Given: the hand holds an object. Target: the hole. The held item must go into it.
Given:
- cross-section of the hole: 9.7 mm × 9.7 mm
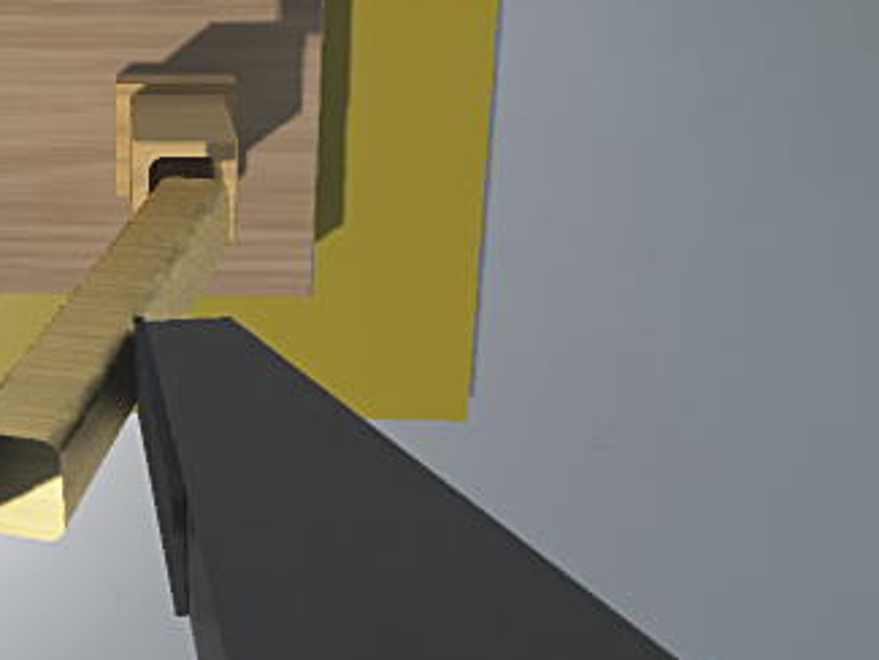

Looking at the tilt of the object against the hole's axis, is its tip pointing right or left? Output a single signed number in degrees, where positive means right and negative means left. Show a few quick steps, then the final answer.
Tip at (193, 212)
50 mm back along its center line: (59, 410)
If it were straight, that would be at (233, 410)
The difference has a component of 171.5 px left
At about 12.13 px/mm, that's 171.5 / 12.13 = 14.1 mm
Its rear end leans asin(14.1 / 50) = 16° that way, so its tip points right
Answer: 16

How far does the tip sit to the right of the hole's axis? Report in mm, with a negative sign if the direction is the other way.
0.6

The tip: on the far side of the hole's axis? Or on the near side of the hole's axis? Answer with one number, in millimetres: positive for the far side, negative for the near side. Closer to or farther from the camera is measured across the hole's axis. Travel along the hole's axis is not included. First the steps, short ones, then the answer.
Tip at (193, 212), hole at (185, 192)
Gap along the axis ≈ 17.2 mm
Pushed straight in, it lands at (185, 170)
Its miss has a component of 21.5 px to the near side
Scale that way ≈ 7.29 px/mm
Offset = 21.5 / 7.29 = 2.9 mm
Answer: -2.9
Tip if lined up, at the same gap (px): (193, 236)
